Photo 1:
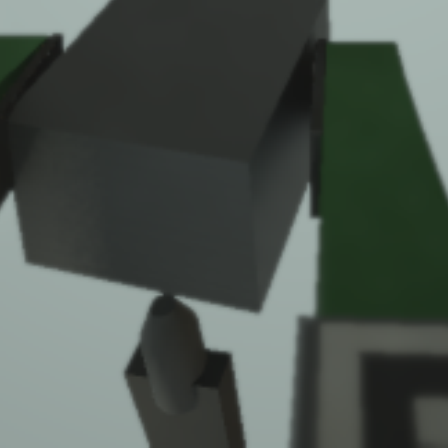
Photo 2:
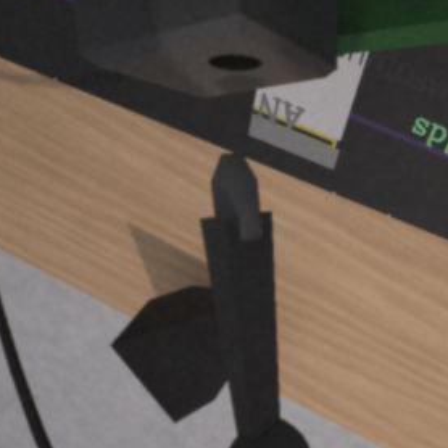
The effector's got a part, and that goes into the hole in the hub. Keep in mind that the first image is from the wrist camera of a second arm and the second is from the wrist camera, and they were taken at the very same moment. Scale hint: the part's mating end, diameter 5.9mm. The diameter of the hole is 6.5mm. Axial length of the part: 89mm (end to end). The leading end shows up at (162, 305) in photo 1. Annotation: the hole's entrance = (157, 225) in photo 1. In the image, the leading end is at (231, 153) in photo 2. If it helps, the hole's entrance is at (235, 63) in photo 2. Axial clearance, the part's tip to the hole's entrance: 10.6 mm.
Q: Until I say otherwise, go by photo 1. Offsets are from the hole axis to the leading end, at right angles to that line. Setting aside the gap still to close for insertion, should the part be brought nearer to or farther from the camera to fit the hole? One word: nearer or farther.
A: nearer
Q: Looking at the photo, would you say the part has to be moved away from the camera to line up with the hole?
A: No
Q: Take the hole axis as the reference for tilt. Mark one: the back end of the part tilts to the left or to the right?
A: right
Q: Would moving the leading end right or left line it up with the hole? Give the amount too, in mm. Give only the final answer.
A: 0 mm
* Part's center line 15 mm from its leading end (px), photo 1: (191, 417)
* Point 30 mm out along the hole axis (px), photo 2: (250, 304)
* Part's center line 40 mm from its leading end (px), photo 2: (260, 435)
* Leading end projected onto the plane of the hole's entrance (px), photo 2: (225, 62)
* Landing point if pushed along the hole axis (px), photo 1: (152, 217)
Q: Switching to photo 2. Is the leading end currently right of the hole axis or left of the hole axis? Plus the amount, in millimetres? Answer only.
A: Left, 1 mm
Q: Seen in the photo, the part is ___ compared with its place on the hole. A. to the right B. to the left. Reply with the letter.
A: B
